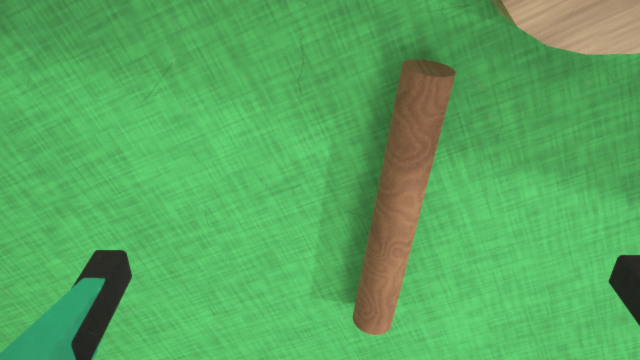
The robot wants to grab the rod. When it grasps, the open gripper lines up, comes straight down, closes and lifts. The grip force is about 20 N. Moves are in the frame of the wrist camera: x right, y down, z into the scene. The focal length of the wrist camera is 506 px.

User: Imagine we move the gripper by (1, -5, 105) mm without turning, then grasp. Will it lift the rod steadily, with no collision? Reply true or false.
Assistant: true
